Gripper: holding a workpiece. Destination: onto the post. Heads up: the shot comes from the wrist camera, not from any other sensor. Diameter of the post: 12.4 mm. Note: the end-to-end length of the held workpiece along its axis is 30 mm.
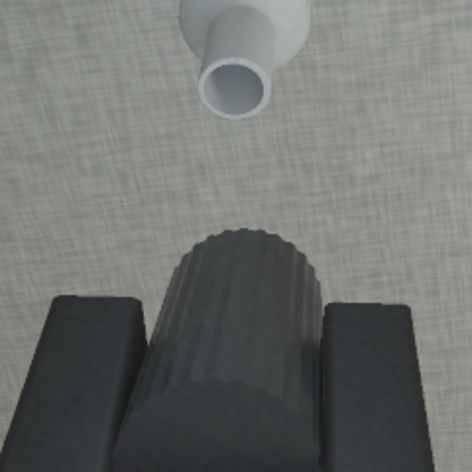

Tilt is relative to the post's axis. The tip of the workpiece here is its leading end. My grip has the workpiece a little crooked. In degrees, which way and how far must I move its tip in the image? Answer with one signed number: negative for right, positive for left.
3°
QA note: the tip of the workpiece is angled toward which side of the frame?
Right
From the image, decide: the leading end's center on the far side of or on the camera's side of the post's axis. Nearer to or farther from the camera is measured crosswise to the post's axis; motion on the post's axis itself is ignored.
Camera's side
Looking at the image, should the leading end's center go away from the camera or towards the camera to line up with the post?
Away
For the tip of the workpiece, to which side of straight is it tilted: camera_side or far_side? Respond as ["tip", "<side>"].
["tip", "far_side"]
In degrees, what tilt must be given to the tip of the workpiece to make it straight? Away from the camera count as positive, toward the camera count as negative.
-16°
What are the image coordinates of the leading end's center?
(245, 300)
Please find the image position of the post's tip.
(233, 89)
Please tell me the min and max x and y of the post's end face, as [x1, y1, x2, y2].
[197, 58, 270, 120]
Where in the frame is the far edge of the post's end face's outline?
(230, 120)
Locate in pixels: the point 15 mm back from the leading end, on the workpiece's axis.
(232, 374)
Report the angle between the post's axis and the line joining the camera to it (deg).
33
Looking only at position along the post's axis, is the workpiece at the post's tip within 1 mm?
No
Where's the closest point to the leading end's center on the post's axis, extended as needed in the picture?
(199, 316)
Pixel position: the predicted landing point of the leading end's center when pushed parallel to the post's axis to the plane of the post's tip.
(266, 76)
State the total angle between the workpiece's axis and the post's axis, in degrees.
16
